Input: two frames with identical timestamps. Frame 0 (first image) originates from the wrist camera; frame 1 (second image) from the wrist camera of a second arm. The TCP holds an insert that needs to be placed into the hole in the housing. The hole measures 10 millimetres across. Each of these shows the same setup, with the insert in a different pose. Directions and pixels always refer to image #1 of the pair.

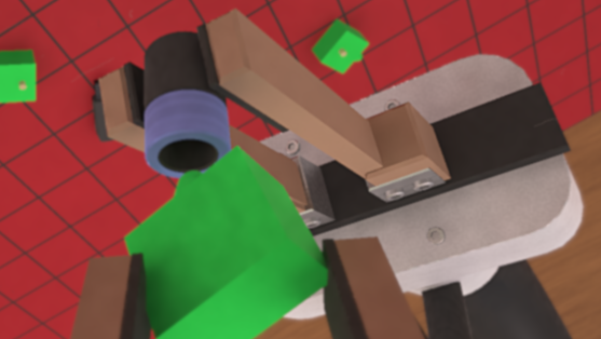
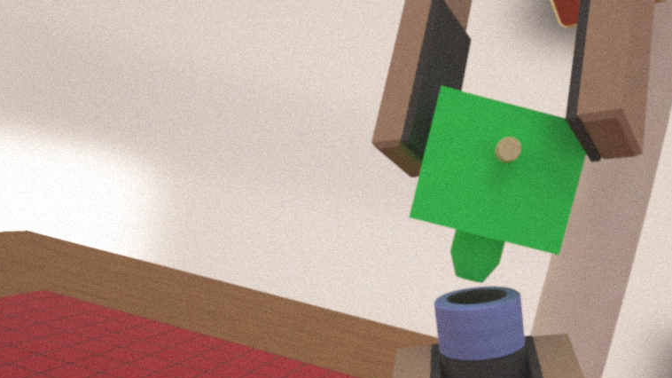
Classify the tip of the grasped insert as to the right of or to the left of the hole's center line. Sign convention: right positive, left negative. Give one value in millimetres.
0.3

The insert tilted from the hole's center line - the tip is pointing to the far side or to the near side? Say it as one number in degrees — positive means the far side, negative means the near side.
15

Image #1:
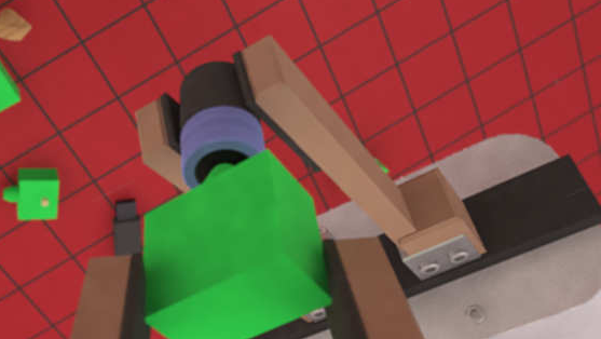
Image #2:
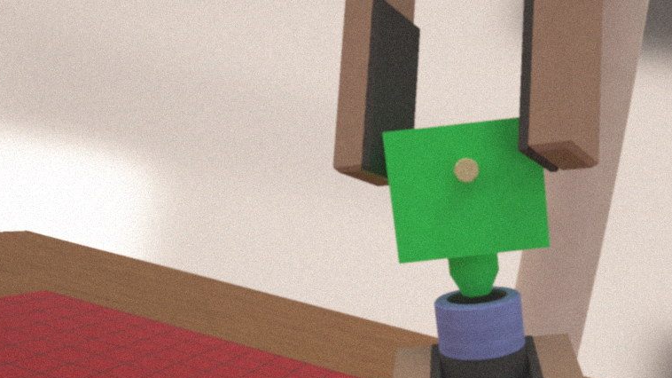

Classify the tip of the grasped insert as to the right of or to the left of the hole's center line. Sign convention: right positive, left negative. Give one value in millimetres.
0.0

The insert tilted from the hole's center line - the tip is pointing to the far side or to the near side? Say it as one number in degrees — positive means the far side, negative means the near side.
0

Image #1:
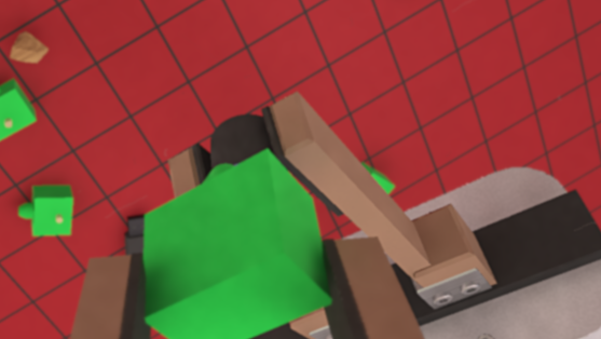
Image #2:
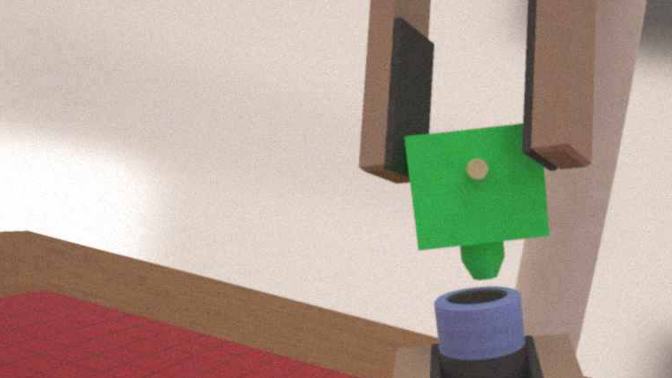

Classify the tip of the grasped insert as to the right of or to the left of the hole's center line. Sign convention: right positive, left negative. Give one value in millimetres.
-4.7

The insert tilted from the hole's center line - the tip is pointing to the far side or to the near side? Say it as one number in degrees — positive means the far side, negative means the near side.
0

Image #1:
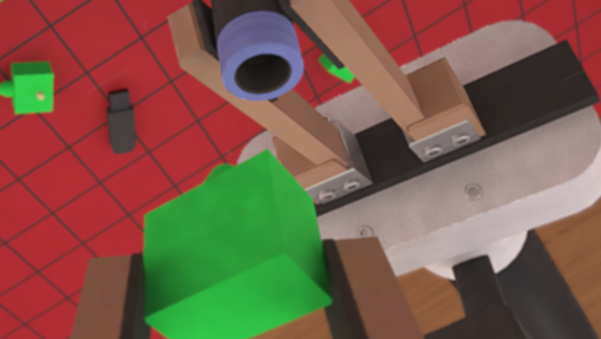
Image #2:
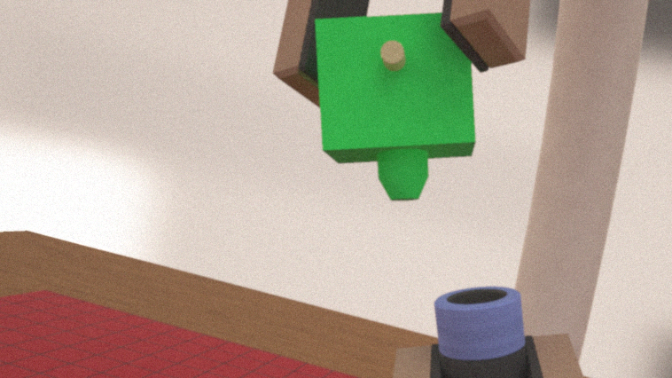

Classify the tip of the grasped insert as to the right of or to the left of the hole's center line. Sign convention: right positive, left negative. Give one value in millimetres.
-9.8

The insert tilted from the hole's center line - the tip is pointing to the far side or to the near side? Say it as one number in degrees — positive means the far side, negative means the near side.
10

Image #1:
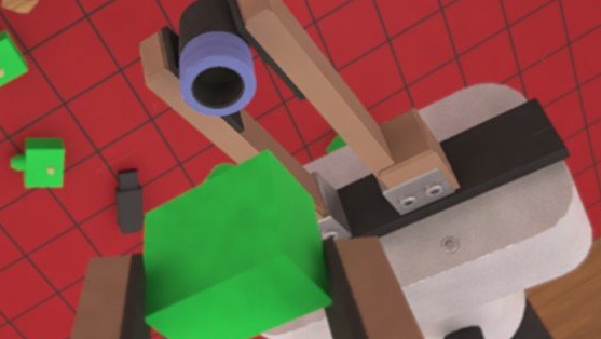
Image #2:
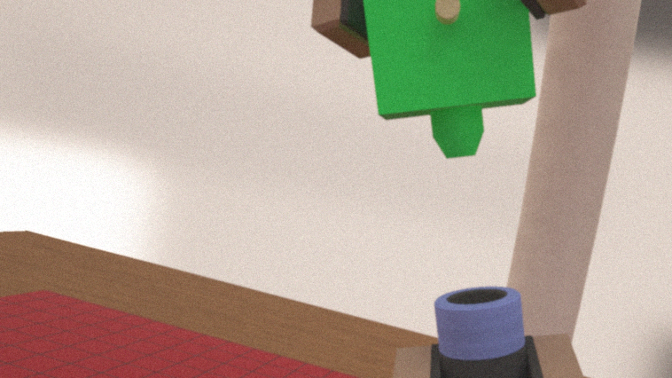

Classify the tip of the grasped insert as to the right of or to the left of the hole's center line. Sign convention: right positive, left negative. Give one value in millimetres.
0.0

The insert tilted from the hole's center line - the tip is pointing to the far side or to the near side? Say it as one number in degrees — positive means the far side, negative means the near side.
0
